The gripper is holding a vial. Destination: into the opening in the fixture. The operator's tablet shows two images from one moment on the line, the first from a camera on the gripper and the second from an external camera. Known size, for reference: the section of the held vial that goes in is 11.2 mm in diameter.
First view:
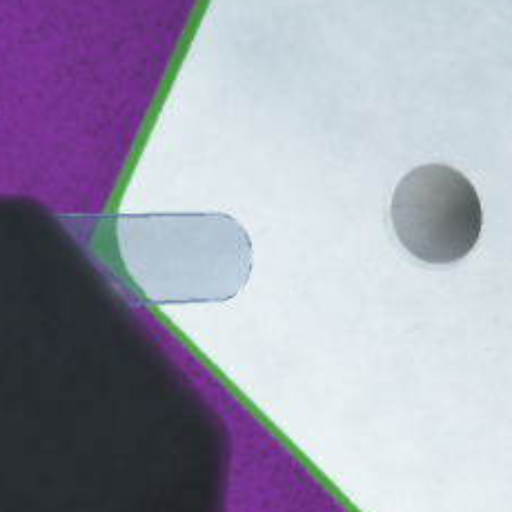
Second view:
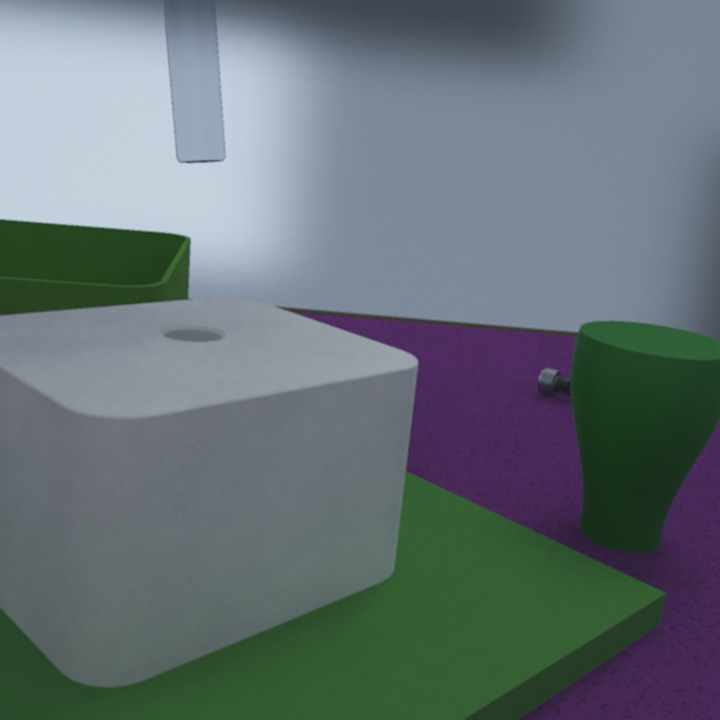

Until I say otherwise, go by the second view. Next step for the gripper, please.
Swing the vial's back end 7 degrees to the right, pivoting on its leading end. Then slide it straight in.
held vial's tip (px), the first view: (222, 256)
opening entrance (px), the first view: (430, 214)
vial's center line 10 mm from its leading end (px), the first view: (162, 258)
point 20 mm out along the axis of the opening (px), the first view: (334, 234)
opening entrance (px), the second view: (193, 333)
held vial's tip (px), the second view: (201, 161)
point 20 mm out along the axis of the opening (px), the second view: (197, 251)
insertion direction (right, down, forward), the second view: [-0.10, 0.96, 0.27]
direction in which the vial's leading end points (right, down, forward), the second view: [0.03, 0.96, 0.28]
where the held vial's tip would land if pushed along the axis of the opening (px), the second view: (193, 333)
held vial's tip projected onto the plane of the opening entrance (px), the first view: (430, 214)
